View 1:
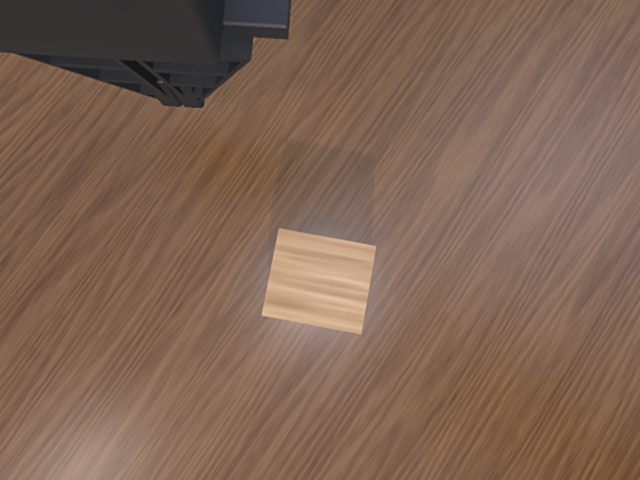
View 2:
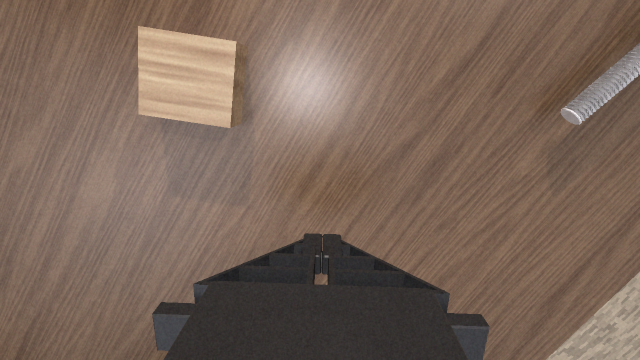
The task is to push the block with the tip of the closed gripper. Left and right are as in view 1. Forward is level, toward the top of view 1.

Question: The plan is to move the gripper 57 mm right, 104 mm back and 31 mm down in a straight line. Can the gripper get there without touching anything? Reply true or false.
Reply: false
